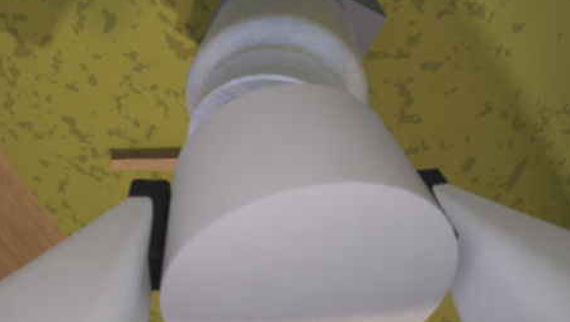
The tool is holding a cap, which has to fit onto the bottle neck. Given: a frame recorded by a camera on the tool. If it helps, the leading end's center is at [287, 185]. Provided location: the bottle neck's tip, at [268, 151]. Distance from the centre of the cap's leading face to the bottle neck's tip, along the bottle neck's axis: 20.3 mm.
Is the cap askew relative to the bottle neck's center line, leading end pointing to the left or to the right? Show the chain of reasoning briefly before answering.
Leading end at [287, 185]
30 mm back along its center line: [313, 296]
If it were straight, that would be at [275, 302]
The difference has a component of 36.9 px to the right
At about 6.55 px/mm, that's 36.9 / 6.55 = 5.6 mm
Its tail end leans asin(5.6 / 30) = 11° that way, so its leading end points to the left
Answer: left

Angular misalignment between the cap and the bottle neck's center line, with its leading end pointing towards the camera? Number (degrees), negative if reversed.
-3

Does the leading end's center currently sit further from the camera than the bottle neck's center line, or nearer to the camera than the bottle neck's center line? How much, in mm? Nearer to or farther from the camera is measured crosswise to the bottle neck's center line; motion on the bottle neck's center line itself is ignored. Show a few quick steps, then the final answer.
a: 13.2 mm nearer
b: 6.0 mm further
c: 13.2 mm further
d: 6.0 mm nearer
Leading end at [287, 185], bottle neck at [268, 151]
Gap along the axis ≈ 20.3 mm
Pushed straight on, it lands at [291, 133]
Its miss has a component of 20.4 px nearer to the camera
Scale that way ≈ 3.42 px/mm
Offset = 20.4 / 3.42 = 6.0 mm
Answer: d
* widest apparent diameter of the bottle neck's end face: 159 px
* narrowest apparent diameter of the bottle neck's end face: 131 px
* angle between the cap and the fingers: 0°
